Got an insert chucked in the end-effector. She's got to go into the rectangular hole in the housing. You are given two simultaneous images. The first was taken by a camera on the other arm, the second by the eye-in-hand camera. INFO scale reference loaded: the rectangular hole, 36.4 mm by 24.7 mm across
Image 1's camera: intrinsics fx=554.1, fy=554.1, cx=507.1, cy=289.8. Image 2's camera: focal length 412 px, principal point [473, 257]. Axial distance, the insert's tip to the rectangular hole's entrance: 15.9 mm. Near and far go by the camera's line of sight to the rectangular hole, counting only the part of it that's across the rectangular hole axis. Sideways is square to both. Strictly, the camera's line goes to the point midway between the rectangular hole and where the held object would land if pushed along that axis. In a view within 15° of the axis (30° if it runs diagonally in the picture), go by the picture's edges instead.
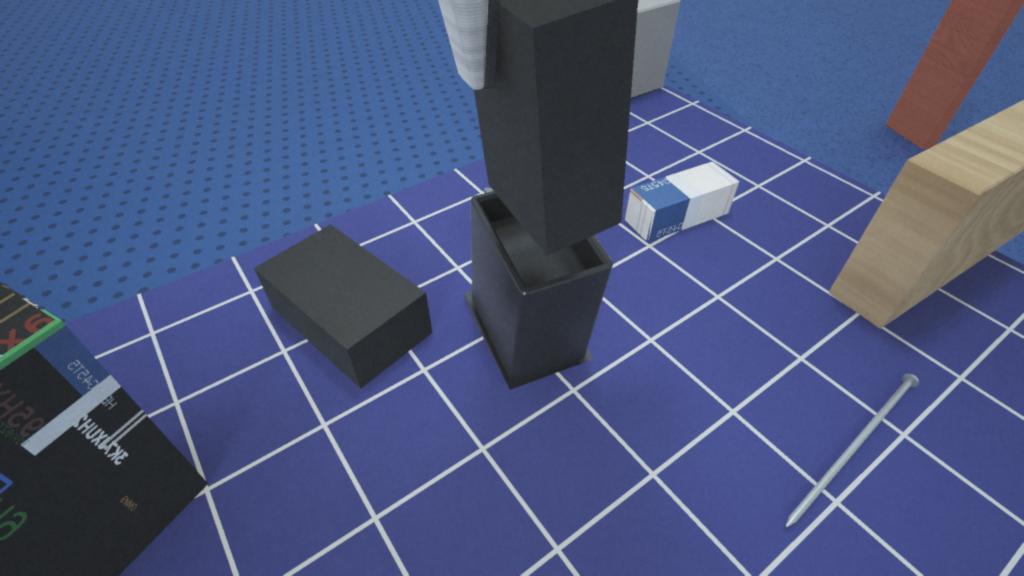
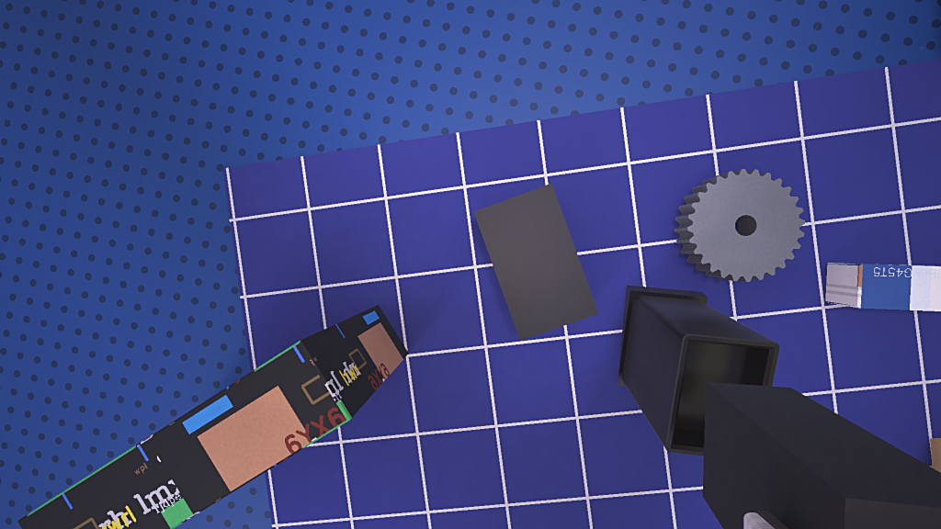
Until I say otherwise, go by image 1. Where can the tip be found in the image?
[551, 202]
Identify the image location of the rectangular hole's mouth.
[539, 229]
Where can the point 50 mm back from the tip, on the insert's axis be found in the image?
[542, 16]
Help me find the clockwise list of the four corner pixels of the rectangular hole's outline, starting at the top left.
[479, 199], [549, 181], [604, 261], [526, 285]
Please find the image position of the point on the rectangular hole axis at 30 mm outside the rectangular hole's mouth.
[549, 149]
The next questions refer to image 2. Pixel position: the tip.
[745, 442]
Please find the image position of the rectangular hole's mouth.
[721, 399]
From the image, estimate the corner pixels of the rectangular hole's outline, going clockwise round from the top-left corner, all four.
[691, 342], [771, 350], [750, 454], [674, 446]
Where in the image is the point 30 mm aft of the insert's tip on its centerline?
[812, 507]
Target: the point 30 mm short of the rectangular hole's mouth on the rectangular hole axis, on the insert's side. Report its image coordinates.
[782, 457]
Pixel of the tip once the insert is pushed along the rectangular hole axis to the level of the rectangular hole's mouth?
[718, 414]
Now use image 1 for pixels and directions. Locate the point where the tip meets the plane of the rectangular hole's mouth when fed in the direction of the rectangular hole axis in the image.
[545, 241]
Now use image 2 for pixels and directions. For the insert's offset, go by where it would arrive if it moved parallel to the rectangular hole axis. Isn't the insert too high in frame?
No
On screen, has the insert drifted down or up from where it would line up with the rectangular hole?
Down
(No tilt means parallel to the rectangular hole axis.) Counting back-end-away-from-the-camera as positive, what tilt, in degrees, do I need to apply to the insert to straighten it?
9 degrees
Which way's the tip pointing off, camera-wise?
Away from the camera.
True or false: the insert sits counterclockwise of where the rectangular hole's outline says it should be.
True.
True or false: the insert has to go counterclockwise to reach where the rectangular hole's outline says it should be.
False.
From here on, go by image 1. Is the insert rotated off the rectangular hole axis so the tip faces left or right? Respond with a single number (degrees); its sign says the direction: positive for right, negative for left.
9
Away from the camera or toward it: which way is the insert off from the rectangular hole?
toward
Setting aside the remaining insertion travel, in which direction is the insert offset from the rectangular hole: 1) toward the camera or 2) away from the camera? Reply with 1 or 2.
1
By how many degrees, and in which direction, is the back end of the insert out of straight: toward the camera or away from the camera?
3°, away from the camera
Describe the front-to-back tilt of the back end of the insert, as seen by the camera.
Leaning away from the camera
